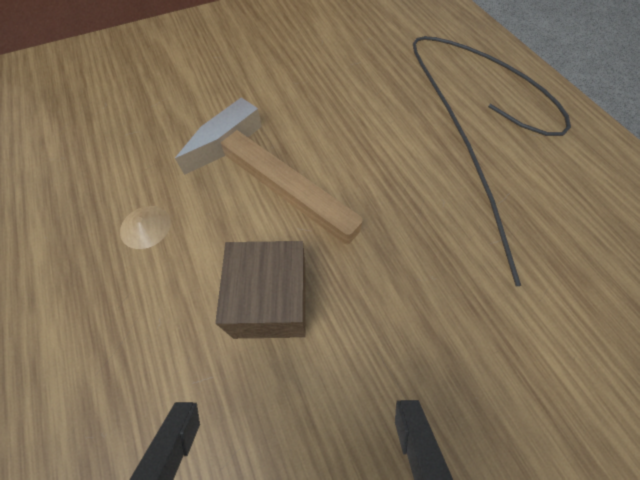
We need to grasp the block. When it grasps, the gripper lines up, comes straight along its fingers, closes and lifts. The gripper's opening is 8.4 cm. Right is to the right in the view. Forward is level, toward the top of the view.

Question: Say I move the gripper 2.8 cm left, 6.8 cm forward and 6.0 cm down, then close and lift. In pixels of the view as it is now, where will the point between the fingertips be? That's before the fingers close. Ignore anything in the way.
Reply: [264, 300]

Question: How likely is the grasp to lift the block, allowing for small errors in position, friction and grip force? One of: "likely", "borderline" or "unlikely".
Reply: likely
